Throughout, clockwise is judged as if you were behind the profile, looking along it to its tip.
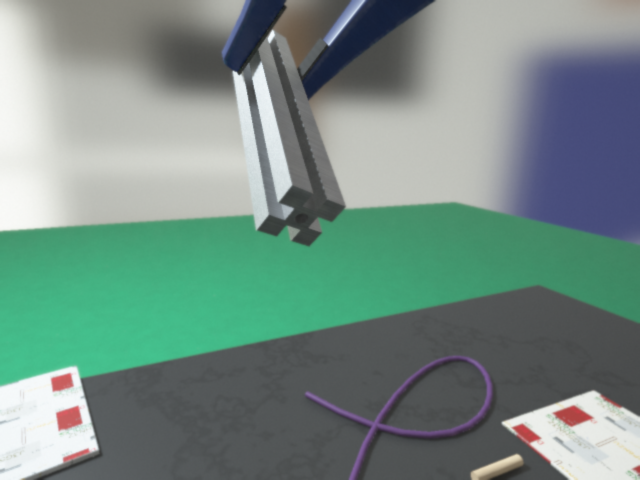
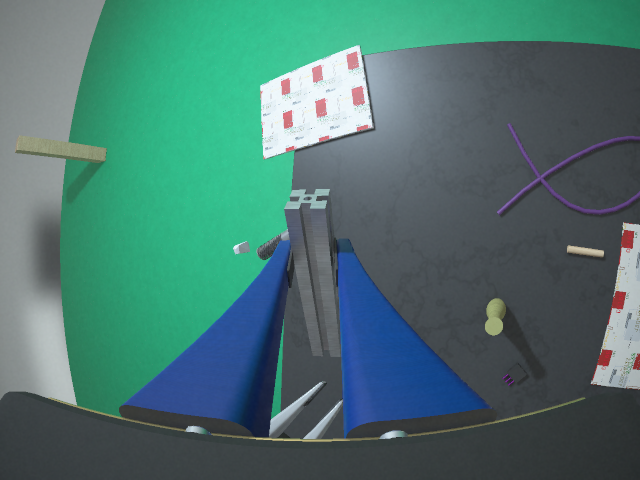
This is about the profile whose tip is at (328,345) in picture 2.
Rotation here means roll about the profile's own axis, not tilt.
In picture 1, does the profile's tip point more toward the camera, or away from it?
Toward

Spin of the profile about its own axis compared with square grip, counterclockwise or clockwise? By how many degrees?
Clockwise, 7 deg

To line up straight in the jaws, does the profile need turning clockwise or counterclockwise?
Counterclockwise
